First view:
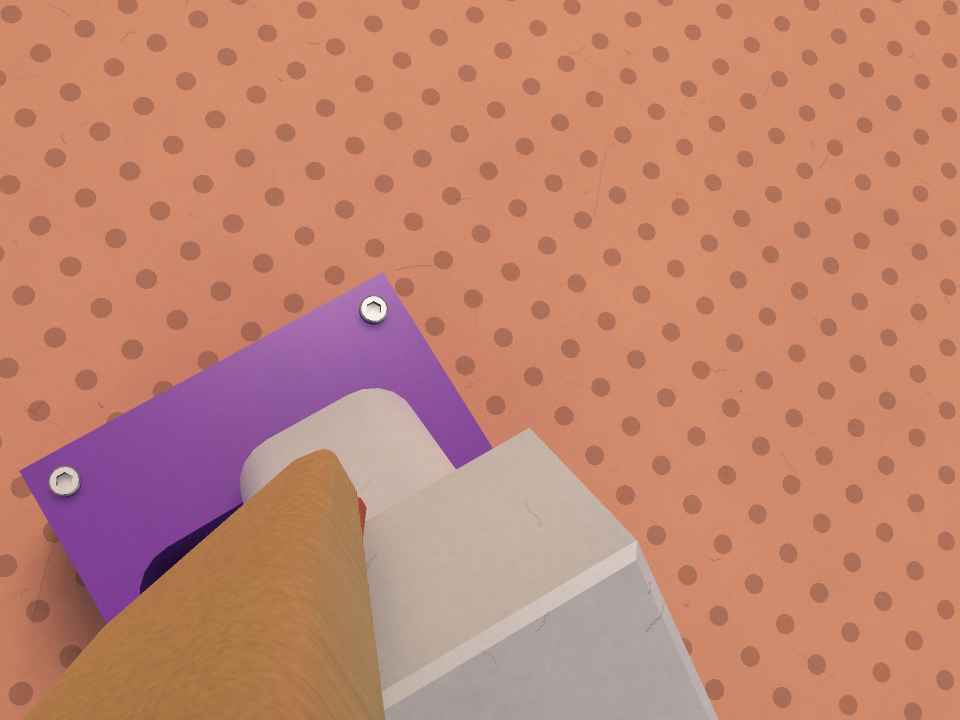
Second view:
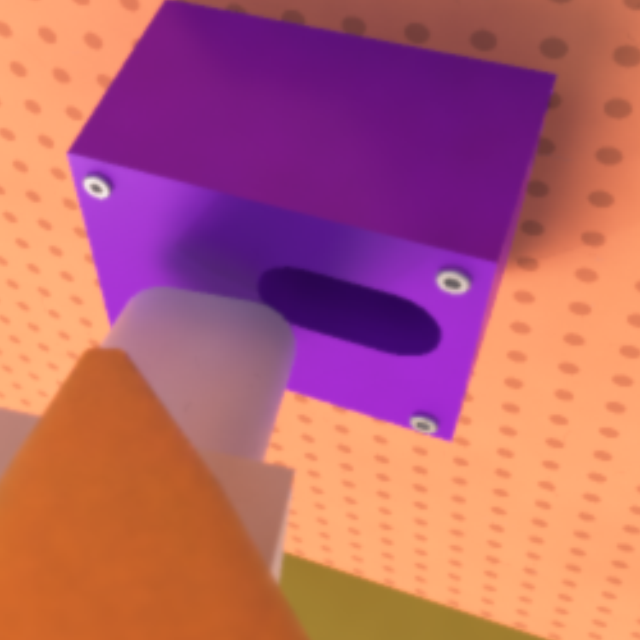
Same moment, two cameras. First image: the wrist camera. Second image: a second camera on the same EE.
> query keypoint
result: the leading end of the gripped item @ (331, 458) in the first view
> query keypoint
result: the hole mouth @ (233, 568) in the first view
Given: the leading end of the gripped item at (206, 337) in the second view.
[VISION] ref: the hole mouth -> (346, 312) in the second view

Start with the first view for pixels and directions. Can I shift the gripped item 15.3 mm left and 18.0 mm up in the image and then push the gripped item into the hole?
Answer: Not yet. That move goes the wrong way. Swing the gripped item's back end 8° left and 30° up in the image, pivoting on its tip. Move the gripped item 15.3 mm left and 18.0 mm down in the image. Then slide it straight in.
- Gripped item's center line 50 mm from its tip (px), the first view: (400, 605)
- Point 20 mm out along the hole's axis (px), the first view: (231, 561)
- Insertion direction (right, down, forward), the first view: [-0.19, 0.23, 0.95]
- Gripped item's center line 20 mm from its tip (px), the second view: (180, 392)
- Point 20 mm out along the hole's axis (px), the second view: (307, 408)
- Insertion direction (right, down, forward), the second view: [0.41, -0.76, 0.50]
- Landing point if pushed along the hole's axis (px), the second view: (225, 299)
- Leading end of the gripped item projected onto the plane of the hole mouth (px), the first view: (327, 465)
